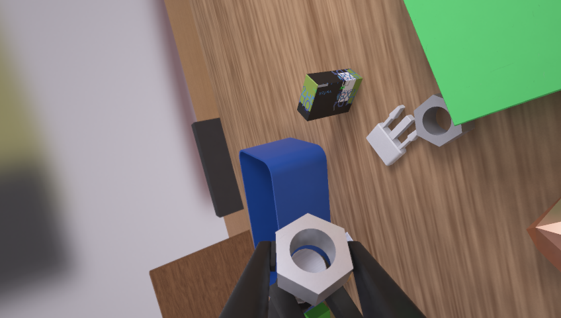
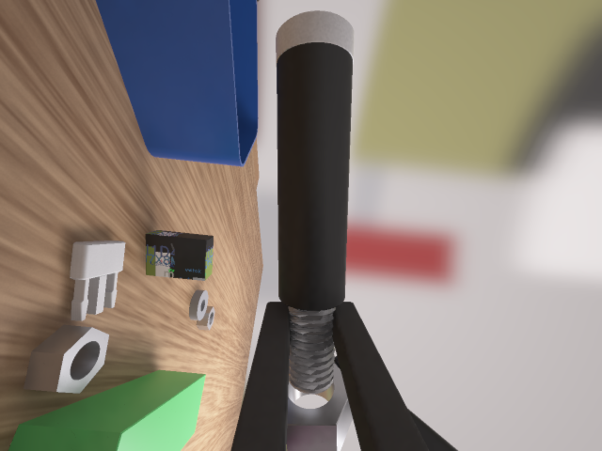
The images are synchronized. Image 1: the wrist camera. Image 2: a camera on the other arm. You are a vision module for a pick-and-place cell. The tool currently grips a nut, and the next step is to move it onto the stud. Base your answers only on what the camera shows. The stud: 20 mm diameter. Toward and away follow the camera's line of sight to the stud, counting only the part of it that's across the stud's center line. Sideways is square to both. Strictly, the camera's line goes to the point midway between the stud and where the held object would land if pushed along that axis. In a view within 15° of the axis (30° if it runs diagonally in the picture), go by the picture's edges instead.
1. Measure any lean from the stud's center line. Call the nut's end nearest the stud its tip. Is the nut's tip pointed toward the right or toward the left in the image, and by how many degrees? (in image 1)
Toward the right, 8°
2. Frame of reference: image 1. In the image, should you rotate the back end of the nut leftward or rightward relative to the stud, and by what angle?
Rightward, 8°
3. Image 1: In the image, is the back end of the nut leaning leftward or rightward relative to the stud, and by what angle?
Leftward, 8°
